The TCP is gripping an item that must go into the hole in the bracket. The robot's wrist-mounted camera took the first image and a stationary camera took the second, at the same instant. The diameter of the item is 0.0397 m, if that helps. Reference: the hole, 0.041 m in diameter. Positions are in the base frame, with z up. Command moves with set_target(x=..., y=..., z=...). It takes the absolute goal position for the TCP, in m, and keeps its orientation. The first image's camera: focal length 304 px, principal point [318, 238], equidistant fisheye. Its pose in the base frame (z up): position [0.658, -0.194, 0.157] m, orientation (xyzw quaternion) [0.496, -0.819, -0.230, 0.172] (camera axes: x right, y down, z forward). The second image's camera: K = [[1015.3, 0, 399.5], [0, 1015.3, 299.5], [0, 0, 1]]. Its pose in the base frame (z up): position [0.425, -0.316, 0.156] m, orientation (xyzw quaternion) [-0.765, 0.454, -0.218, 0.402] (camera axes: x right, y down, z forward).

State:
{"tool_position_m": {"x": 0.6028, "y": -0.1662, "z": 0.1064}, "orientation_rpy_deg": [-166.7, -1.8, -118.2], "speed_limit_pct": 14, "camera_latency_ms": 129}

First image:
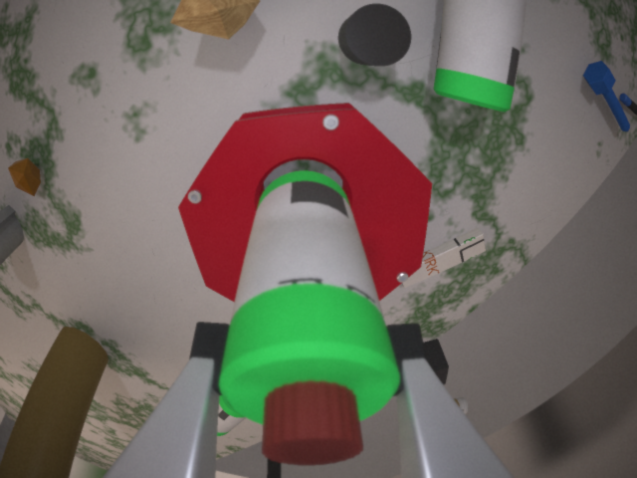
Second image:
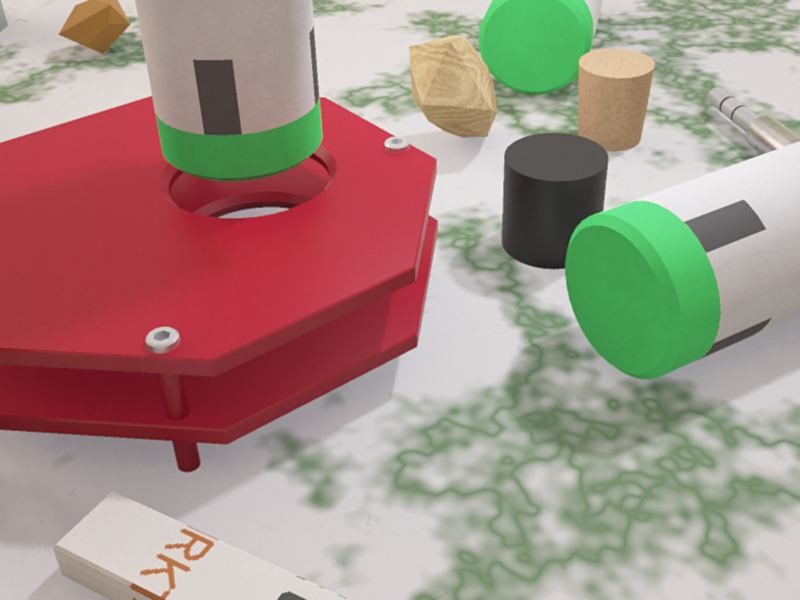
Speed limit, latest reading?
14%
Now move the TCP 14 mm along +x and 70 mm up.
set_target(x=0.6168, y=-0.1662, z=0.1764)
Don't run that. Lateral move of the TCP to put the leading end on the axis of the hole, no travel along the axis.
set_target(x=0.6032, y=-0.1664, z=0.1064)
